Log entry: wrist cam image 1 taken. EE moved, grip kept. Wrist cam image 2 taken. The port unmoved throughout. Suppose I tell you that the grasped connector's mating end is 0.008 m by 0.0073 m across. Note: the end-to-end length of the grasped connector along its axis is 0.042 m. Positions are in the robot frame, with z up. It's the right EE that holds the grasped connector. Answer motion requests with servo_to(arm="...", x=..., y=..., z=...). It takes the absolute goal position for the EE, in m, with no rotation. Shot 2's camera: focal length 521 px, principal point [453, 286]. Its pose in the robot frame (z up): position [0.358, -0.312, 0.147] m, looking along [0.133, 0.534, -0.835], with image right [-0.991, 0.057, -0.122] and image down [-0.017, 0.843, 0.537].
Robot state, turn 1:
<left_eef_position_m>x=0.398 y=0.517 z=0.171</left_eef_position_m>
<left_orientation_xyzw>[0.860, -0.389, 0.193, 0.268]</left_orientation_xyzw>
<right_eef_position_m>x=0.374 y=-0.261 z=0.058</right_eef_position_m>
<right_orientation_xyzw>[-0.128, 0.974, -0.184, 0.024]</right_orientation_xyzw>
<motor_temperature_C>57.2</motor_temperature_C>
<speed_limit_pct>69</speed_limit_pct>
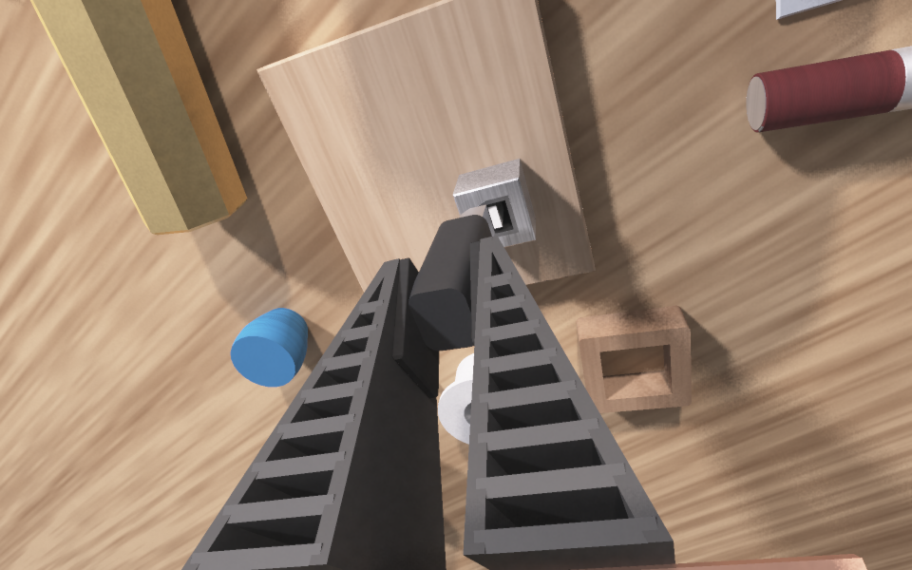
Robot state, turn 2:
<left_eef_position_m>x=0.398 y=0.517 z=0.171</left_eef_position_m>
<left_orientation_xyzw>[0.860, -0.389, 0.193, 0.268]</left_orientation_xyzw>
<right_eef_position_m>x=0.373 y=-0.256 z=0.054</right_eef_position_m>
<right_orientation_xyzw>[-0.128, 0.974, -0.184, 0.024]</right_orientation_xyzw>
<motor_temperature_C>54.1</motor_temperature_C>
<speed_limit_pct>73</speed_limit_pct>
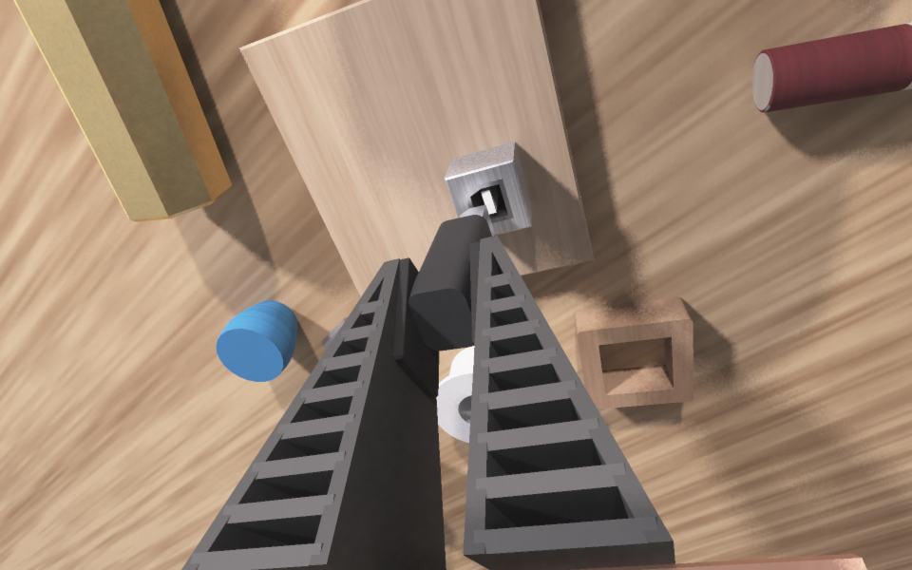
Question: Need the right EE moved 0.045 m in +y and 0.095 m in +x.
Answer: servo_to(arm="right", x=0.468, y=-0.211, z=0.054)
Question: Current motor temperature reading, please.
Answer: 54.1 C
